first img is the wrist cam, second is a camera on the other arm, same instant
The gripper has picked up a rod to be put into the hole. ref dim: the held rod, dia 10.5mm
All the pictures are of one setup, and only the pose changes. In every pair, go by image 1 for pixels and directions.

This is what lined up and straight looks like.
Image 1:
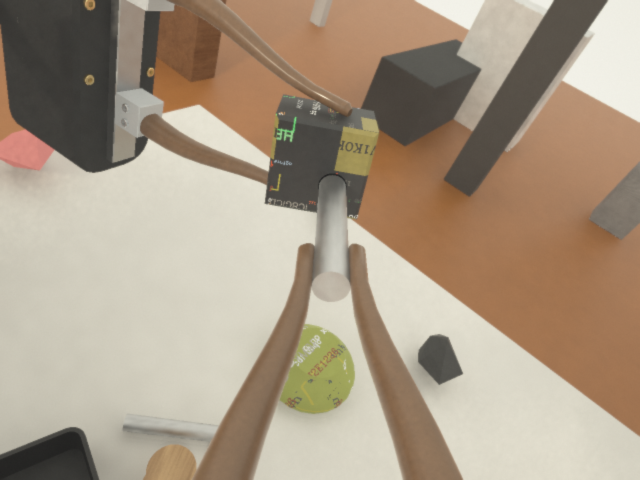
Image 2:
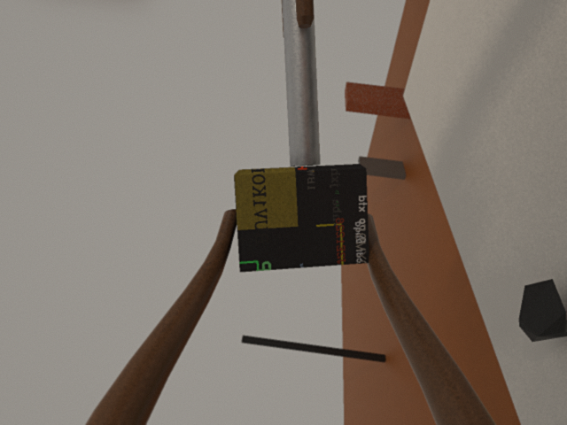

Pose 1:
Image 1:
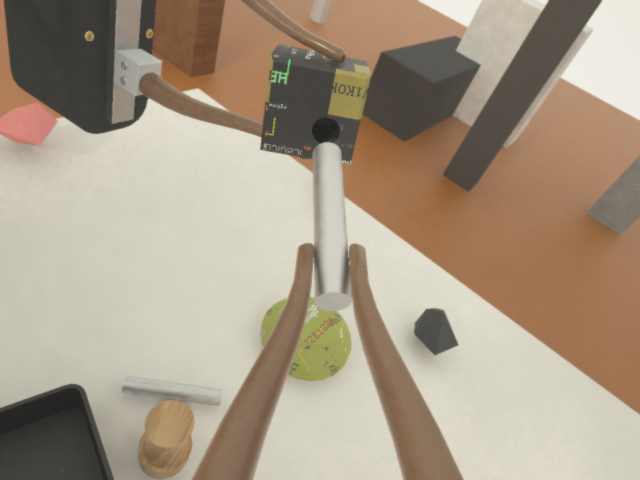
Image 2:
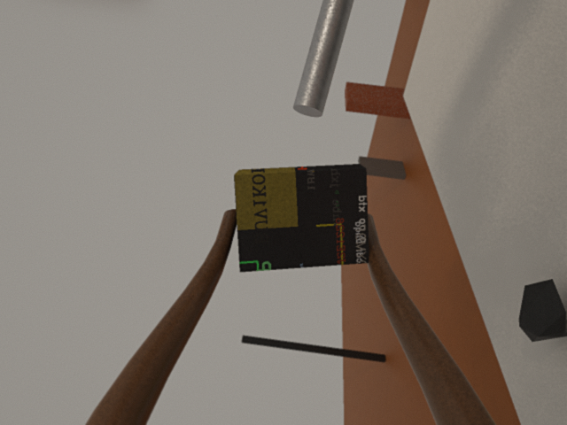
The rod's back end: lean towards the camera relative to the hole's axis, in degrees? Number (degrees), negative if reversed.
-20
